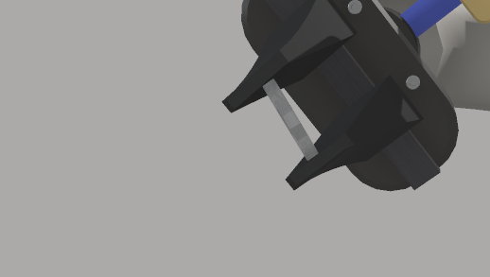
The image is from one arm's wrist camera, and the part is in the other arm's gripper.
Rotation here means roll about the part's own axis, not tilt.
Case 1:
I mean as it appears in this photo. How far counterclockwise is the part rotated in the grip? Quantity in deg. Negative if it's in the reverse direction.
-8
